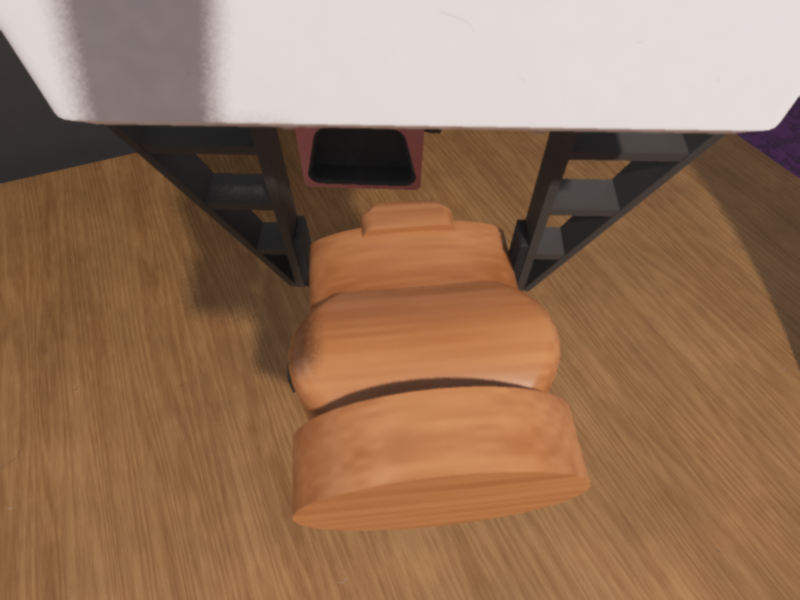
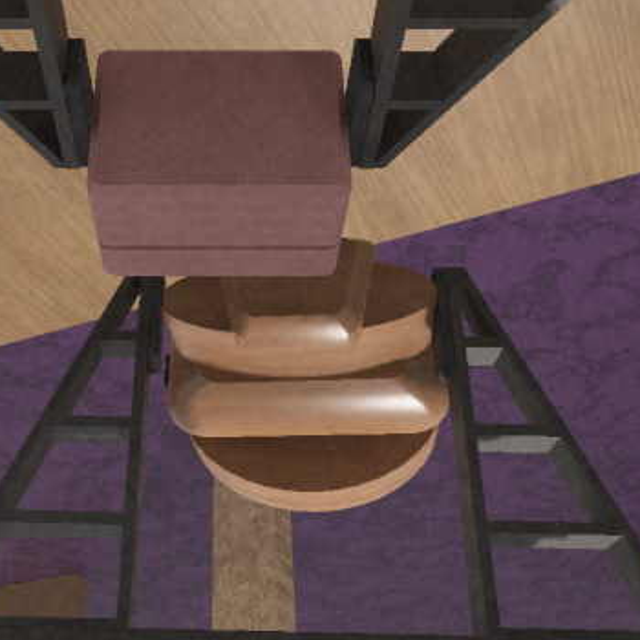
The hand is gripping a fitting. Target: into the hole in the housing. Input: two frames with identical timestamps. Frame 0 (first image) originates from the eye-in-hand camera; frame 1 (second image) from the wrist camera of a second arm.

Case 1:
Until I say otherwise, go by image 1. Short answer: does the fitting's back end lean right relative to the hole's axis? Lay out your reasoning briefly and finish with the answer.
Tip at x=404, y=220
50 mm back along its center line: x=427, y=396
If it were straight, that would be at x=399, y=397
The difference has a component of 28.3 px right
At about 4.6 px/mm, that's 28.3 / 4.6 = 6.2 mm
Its back end leans asin(6.2 / 50) = 7° that way, so its tip points left
So: yes
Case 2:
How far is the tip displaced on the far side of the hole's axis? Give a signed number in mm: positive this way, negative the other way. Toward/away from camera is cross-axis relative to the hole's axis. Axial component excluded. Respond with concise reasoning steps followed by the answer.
Image 1: tip at x=404, y=220, hole at x=361, y=157
Image 2: tip at x=293, y=277, hole at x=219, y=204
Let g be the gap along the axis, d the offset away from image 1's camera, and s the offset to the right in image 1
s ≈ 13.0 mm
In image 1 it looks 14.7 mm out along the axis: 0.69 g + 0.72 d - 0.04 s = 14.7
In image 2 it looks 12.7 mm out along the axis: 0.52 g - 0.85 d - 0.04 s = 12.7
Solving: g = 23.4 mm, d = -1.3 mm
So: -1.3
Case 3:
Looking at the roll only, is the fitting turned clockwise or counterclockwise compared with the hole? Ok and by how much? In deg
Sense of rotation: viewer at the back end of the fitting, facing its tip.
1 degree counterclockwise
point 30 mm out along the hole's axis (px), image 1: x=353, y=239
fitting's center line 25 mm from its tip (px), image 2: x=301, y=335
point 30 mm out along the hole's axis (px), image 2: x=219, y=290
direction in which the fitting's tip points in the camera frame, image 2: [-0.12, -0.55, -0.83]
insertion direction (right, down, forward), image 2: [0.00, -0.55, -0.83]
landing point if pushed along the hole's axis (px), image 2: x=302, y=208
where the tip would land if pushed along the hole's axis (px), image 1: x=406, y=157
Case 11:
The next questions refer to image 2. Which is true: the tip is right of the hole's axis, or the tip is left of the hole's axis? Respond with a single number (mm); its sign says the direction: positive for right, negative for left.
13.0
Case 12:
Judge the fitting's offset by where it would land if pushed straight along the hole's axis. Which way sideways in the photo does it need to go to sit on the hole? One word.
left
